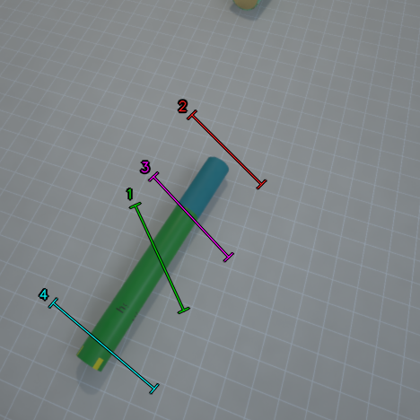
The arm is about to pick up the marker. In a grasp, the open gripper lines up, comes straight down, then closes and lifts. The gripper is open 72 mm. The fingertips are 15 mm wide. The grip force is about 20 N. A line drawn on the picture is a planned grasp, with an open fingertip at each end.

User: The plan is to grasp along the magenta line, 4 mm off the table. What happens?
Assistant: It's held firmly, and lifts cleanly.
